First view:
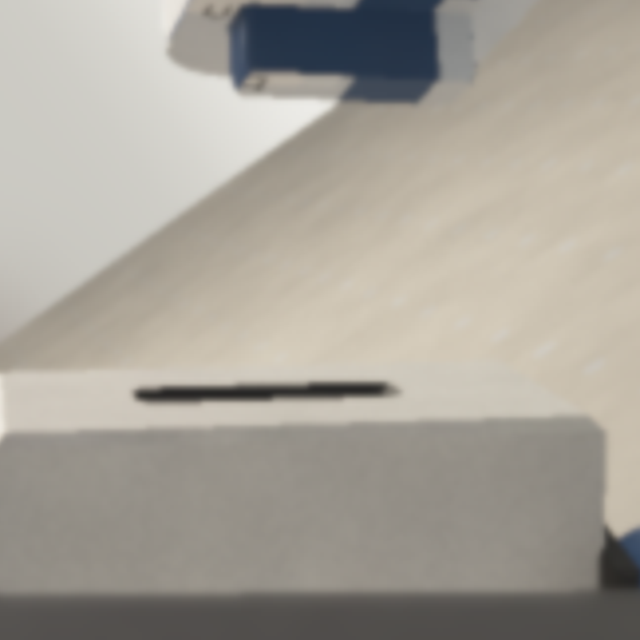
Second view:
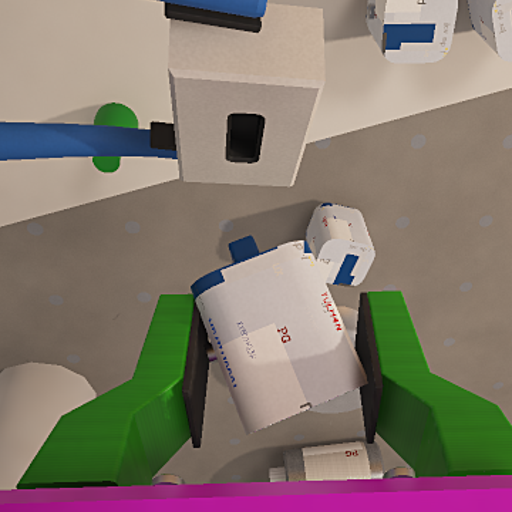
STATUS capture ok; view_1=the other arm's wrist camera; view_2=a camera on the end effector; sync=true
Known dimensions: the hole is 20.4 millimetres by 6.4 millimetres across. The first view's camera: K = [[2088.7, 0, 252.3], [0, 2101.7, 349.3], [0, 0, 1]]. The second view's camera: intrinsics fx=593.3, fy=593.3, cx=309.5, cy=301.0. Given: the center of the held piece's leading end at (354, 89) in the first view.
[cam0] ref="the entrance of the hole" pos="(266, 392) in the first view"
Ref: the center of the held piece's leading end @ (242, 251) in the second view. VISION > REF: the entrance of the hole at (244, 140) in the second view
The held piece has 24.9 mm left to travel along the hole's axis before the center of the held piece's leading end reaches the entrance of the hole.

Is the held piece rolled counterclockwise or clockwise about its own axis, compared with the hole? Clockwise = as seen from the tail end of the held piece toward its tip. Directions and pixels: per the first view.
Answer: Counterclockwise
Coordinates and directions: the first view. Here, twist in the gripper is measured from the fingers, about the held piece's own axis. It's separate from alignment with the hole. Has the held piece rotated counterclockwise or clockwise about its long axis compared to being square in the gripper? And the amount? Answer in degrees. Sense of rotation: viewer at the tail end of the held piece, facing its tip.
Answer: Clockwise, 1°
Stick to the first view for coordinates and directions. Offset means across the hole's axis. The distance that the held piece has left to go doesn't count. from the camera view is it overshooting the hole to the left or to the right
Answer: to the right
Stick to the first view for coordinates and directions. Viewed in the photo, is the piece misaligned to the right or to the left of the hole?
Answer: Right
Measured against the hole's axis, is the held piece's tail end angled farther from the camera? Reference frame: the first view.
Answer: Yes
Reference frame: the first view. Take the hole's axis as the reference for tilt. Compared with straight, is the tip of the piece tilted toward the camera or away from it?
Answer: The tip is tilted 21° toward the camera.
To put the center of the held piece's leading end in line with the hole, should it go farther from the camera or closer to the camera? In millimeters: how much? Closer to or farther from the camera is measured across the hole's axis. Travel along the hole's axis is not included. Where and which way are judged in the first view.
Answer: Closer, 1 mm
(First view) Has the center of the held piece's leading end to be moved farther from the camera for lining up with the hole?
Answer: No
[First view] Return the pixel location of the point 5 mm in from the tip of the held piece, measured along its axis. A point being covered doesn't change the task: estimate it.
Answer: (350, 32)
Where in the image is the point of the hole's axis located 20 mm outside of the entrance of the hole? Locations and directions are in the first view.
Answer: (265, 150)
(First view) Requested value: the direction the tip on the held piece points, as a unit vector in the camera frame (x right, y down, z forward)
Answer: [0.04, 0.97, -0.23]
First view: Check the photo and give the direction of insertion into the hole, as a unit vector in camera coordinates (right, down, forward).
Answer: [0.01, 0.99, 0.15]
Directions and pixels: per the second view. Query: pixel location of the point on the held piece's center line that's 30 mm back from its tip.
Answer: (290, 369)
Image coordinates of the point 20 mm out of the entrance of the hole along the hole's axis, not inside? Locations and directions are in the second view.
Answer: (243, 220)
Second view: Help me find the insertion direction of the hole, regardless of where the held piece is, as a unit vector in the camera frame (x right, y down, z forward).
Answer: [-0.02, -0.97, 0.25]
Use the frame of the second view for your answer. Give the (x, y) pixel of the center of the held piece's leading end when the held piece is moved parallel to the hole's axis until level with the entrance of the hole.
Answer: (242, 155)
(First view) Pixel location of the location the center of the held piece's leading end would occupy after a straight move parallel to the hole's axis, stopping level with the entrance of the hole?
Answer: (353, 389)
